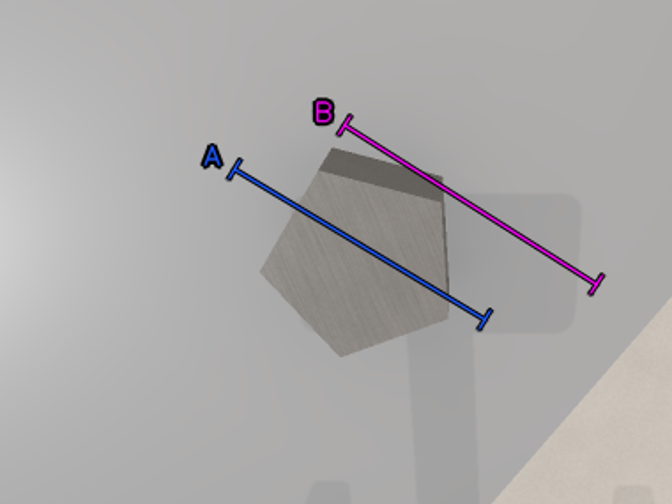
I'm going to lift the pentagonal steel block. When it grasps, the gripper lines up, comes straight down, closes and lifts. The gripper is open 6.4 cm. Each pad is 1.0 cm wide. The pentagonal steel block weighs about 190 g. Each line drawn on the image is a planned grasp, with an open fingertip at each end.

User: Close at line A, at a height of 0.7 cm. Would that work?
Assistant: Yes.
